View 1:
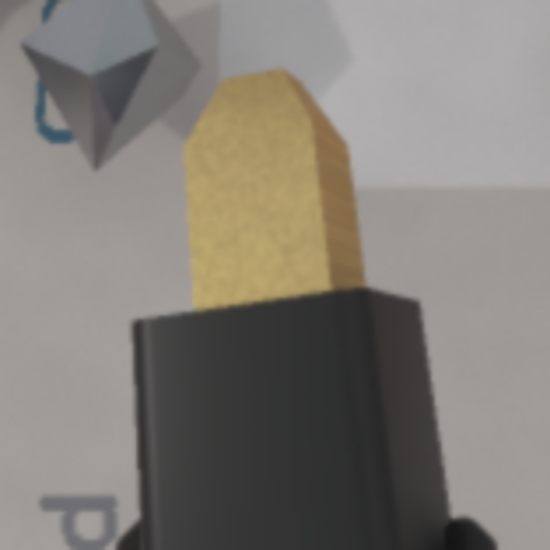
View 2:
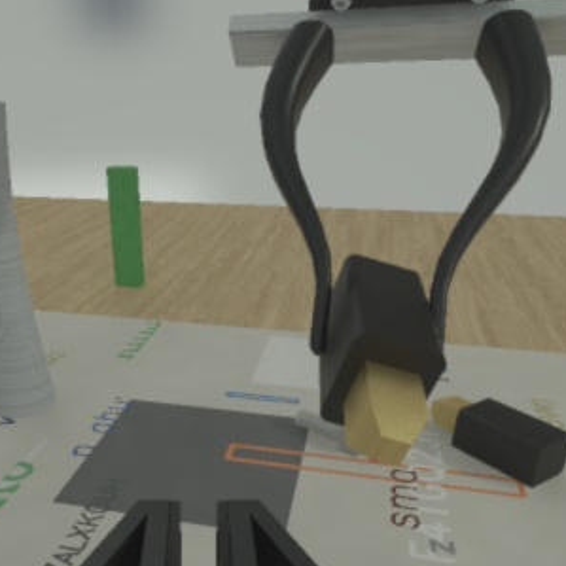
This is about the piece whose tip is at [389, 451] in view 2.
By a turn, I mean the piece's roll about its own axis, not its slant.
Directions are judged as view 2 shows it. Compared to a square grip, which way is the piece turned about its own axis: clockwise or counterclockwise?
clockwise
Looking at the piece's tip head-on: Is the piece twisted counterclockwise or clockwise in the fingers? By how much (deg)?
clockwise, 18°
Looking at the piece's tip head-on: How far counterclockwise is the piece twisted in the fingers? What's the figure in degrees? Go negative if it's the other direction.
-18
